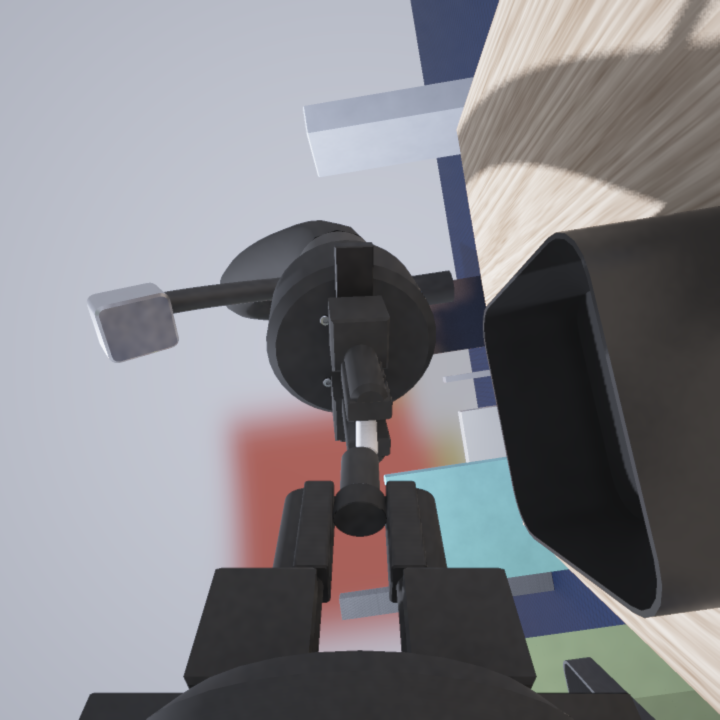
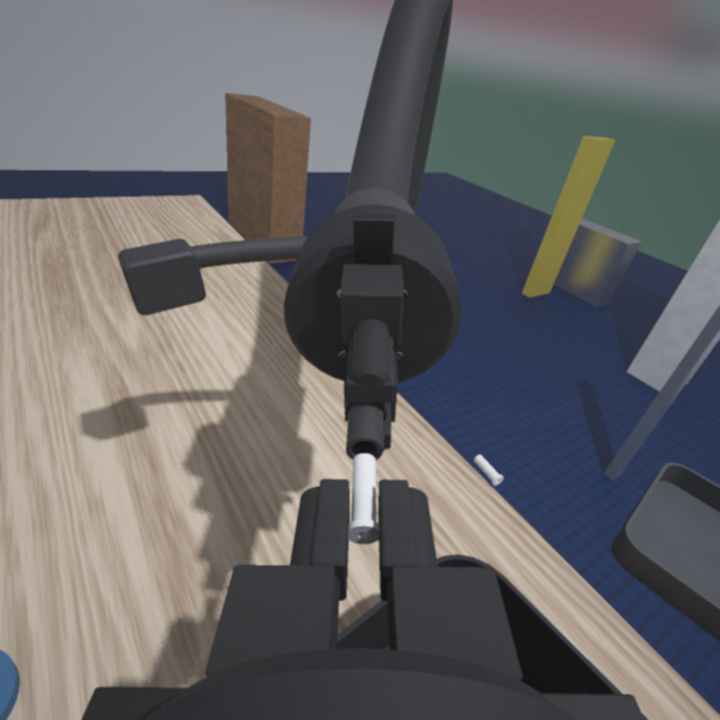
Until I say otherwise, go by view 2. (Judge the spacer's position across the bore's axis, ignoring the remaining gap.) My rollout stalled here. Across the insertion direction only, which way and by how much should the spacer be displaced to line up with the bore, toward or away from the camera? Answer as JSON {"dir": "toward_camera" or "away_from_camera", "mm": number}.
{"dir": "toward_camera", "mm": 2}
